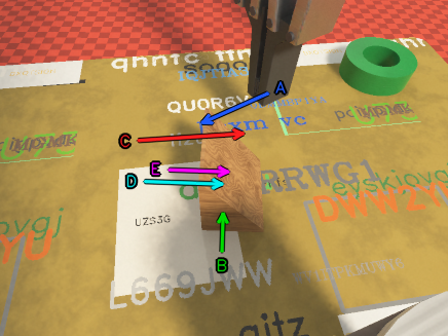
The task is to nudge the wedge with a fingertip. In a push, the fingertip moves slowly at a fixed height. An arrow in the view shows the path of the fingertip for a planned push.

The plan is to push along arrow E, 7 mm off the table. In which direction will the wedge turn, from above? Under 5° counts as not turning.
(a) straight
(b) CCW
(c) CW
c
